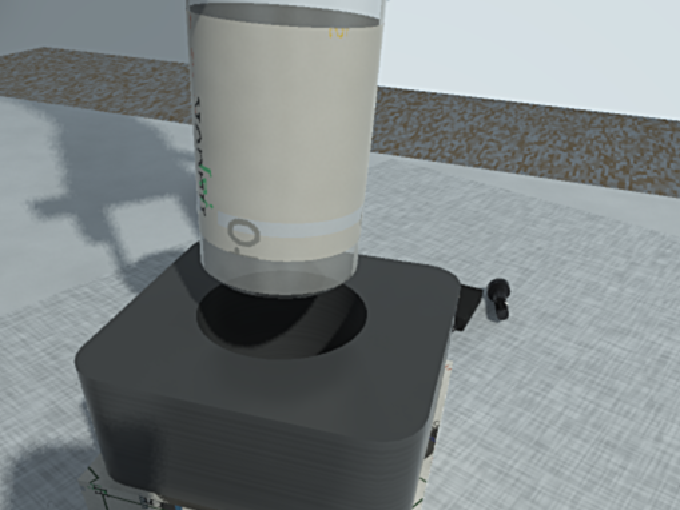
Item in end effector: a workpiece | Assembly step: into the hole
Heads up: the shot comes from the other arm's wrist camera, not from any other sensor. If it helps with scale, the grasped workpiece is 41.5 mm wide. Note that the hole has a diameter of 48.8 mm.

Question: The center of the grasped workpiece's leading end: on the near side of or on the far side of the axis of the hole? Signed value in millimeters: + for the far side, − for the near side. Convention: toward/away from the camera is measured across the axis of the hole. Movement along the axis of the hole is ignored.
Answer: -1
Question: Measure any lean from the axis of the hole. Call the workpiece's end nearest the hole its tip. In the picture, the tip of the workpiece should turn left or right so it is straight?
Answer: right
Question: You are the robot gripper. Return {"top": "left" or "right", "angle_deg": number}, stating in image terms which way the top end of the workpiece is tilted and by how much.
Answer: {"top": "right", "angle_deg": 3}
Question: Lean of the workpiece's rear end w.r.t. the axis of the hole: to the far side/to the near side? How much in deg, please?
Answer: 1° to the far side
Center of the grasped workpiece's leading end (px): [279, 264]
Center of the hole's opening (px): [282, 310]
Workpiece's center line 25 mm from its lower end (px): [282, 169]
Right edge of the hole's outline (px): [366, 309]
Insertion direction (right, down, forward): [-0.02, 0.77, 0.64]
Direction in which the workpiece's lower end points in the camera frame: [-0.07, 0.79, 0.61]
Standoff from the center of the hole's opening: 15 mm
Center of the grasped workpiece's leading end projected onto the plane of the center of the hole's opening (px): [280, 311]
